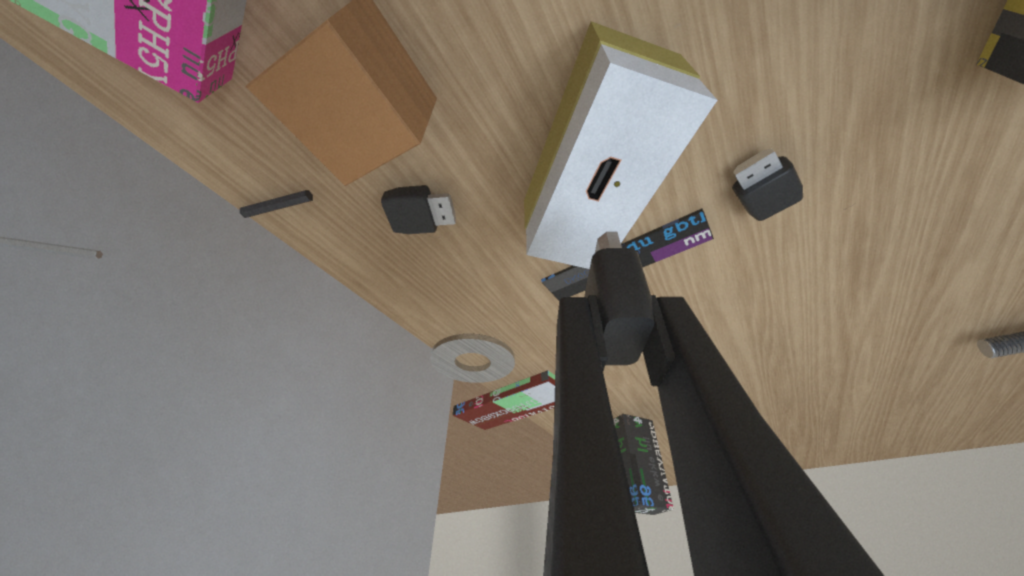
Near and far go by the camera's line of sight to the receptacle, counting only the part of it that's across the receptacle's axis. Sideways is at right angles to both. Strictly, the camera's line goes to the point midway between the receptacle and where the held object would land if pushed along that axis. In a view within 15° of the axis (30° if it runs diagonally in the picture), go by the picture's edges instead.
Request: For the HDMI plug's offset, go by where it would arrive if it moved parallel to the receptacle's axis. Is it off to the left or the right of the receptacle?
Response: left

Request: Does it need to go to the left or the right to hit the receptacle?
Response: right

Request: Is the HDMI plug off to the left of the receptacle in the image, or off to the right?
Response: It's off to the left.

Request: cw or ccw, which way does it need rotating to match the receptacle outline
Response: cw

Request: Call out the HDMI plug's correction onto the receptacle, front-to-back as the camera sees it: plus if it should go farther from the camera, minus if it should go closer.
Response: -1.4 mm
